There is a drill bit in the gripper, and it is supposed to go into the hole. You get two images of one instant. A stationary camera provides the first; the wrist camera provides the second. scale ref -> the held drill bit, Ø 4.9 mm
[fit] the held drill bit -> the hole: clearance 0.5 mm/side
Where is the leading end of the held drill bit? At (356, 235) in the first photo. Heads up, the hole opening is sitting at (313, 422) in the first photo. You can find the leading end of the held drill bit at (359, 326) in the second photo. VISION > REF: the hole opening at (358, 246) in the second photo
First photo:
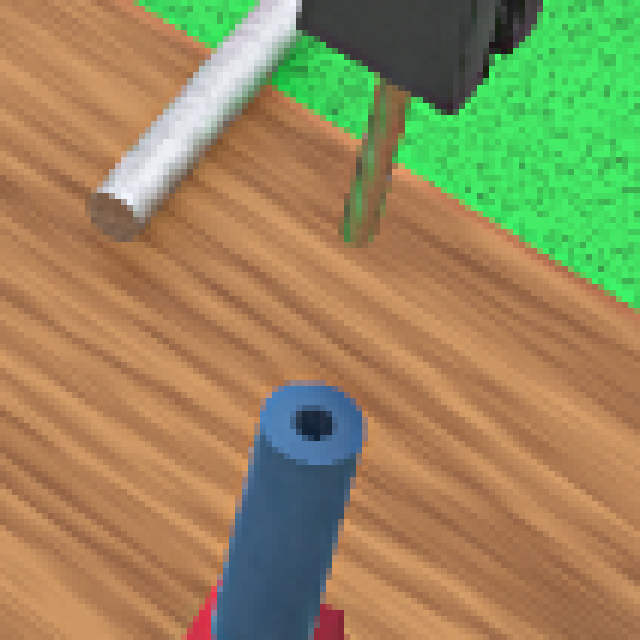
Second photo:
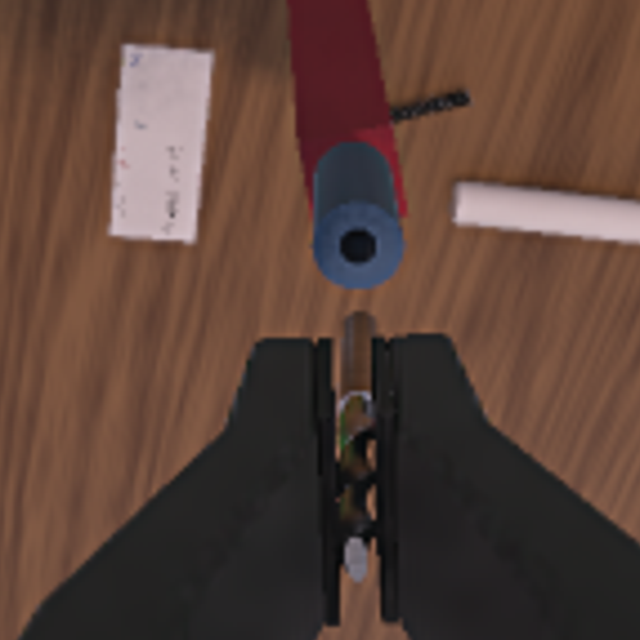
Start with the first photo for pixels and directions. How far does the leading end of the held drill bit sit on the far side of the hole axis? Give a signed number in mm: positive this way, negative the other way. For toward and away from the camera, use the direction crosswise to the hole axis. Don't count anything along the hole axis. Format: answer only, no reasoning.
0.8

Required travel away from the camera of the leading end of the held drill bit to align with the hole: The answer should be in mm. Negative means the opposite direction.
-0.8
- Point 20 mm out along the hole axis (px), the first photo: (337, 324)
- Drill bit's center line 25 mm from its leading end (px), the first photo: (392, 99)
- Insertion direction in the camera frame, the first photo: [-0.19, 0.73, 0.65]
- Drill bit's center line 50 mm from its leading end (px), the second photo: (357, 482)
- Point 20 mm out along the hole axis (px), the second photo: (361, 284)
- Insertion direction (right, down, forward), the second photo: [-0.03, -0.40, 0.92]
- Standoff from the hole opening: 36.5 mm
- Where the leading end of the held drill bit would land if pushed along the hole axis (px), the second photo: (354, 250)
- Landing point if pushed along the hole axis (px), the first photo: (311, 417)
